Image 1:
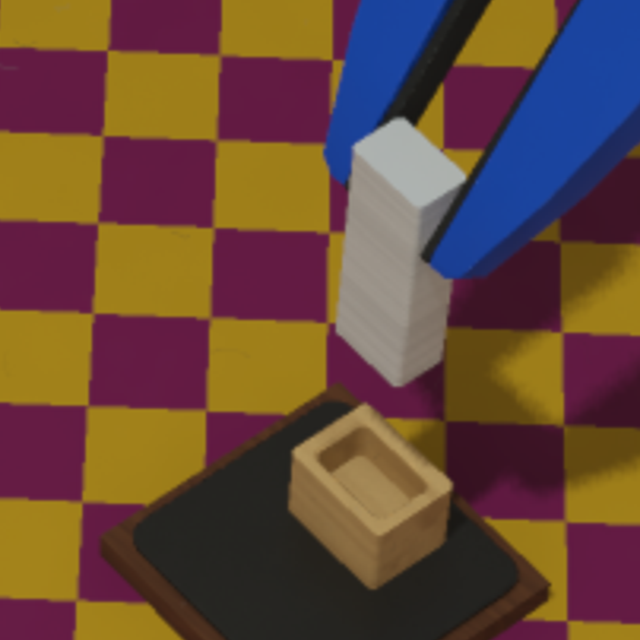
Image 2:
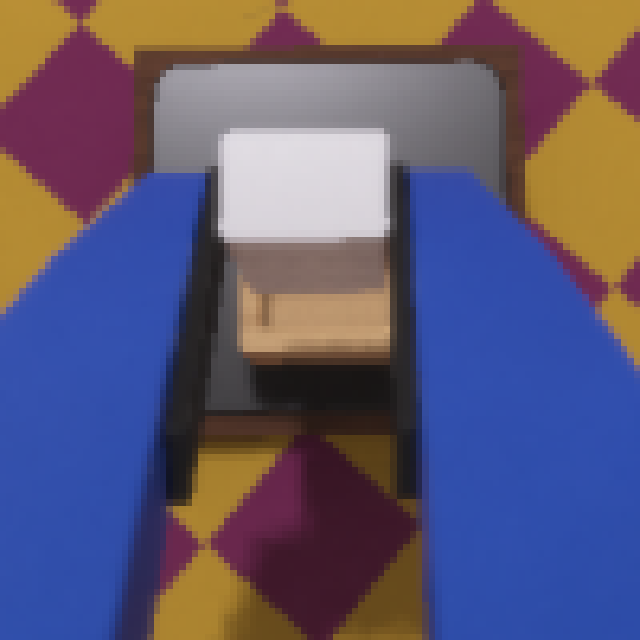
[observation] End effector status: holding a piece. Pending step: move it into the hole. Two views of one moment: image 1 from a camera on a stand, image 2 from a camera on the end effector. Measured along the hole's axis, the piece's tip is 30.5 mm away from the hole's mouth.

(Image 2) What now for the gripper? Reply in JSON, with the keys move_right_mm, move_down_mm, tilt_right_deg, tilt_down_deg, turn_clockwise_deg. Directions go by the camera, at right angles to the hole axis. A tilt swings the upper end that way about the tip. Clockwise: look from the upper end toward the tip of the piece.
{"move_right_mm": 0.3, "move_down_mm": 0.0, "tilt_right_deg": 0, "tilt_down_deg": 0, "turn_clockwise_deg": 0}
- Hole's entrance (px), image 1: (372, 469)
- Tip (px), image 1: (388, 343)
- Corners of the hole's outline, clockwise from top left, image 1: (313, 453), (364, 420), (431, 484), (380, 518)
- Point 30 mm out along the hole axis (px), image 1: (386, 344)
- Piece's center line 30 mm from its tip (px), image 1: (404, 206)
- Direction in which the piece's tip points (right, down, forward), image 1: [-0.01, 0.52, 0.85]
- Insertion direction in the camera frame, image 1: [-0.01, 0.52, 0.85]
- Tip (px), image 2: (317, 248)
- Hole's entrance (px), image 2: (327, 284)
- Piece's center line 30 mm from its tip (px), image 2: (307, 202)
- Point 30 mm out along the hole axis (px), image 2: (320, 249)
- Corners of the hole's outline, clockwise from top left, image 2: (261, 241), (392, 239), (393, 328), (261, 330)
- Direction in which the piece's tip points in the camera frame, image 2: [-0.03, 0.32, 0.95]
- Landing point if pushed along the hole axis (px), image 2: (324, 285)
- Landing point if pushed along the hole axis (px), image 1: (374, 470)
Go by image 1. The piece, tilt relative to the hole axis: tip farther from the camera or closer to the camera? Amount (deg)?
0°
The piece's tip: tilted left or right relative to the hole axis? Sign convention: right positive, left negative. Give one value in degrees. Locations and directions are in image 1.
0
